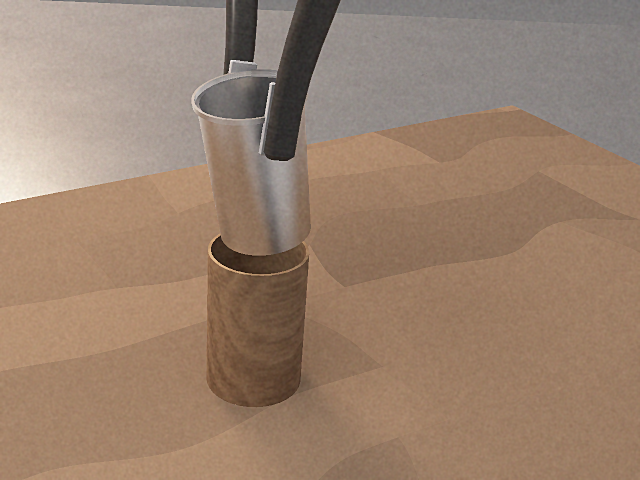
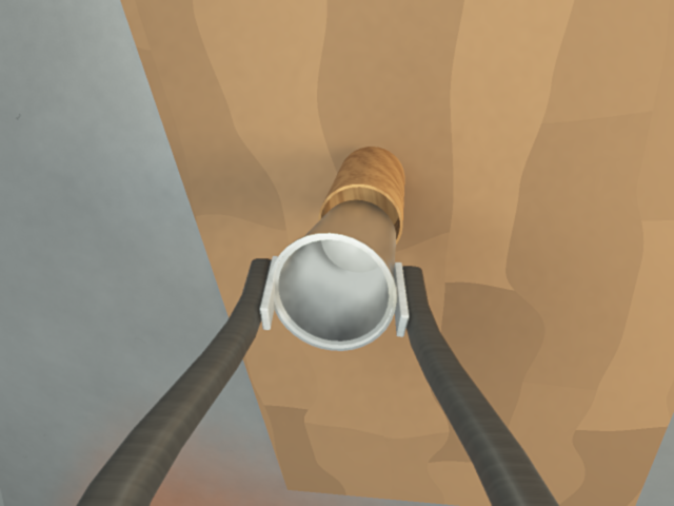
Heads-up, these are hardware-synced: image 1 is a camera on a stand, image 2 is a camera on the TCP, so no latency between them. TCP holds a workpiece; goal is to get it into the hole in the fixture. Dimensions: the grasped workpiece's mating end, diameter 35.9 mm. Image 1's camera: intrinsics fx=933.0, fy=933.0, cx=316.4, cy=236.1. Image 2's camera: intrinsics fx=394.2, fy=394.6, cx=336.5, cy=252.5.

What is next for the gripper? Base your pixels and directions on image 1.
Swing the workpiece's tail end 8 degrees right and 5 degrees away from the camera, pivoting on its tip. Move the workpiece 2.4 mm left and 0.8 mm towards the camera. Then slide it straight in.
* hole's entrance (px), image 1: [258, 249]
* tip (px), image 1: [265, 229]
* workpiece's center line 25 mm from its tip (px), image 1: [259, 174]
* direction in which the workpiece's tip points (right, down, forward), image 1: [0.07, 0.83, 0.56]
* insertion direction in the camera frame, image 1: [-0.06, 0.88, 0.48]
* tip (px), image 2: [357, 238]
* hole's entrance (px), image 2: [359, 224]
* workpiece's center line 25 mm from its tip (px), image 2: [348, 257]
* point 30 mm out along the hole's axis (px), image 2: [351, 256]
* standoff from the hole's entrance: 8.9 mm
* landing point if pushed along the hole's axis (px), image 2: [359, 229]
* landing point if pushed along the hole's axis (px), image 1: [264, 248]
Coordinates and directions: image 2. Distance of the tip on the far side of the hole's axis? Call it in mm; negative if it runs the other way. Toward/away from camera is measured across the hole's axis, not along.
2.6
